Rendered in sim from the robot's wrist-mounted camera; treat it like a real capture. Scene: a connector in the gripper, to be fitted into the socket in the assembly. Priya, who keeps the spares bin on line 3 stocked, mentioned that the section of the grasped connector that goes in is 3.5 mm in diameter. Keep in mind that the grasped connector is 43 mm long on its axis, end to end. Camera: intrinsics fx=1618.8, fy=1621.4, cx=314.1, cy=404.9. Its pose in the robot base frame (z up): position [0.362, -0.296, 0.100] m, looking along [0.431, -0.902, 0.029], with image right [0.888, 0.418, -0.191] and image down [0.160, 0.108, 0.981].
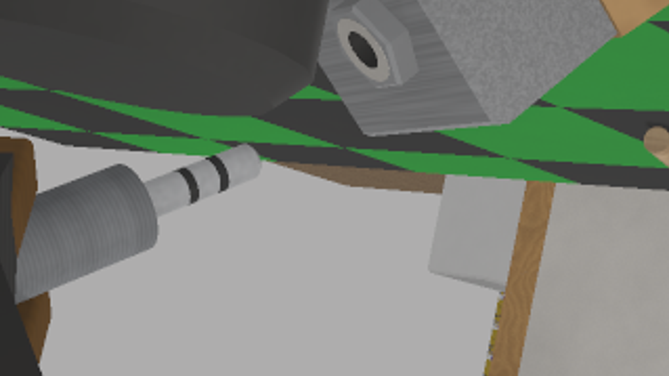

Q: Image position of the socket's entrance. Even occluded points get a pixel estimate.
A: (363, 50)

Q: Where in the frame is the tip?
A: (253, 159)

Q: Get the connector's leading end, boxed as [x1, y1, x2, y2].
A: [246, 147, 261, 171]

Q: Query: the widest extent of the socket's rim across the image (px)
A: 44 px

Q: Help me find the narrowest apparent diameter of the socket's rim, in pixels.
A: 18 px

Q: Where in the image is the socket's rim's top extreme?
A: (349, 32)

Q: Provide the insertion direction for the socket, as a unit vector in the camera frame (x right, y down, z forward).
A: [0.73, -0.63, 0.26]

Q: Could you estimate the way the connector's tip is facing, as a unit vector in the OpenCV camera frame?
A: [0.79, -0.39, 0.48]

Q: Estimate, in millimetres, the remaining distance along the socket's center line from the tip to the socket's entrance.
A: 15.0 mm

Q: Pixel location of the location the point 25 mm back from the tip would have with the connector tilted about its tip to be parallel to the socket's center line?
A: (54, 317)

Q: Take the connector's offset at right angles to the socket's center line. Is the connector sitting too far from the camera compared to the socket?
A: Yes

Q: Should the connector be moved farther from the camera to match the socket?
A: No

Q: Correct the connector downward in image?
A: No

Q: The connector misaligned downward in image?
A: Yes

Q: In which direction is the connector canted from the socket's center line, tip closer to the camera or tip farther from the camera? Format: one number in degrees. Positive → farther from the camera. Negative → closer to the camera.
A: 12

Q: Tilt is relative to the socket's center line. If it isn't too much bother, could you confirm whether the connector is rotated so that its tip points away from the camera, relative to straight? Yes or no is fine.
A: Yes

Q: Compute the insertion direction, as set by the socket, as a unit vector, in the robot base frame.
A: [0.66, 0.00, -0.75]

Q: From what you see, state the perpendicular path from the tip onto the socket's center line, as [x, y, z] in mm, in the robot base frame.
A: [-1.7, 2.2, -1.5]

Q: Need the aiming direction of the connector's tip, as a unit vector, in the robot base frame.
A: [0.84, -0.15, -0.52]
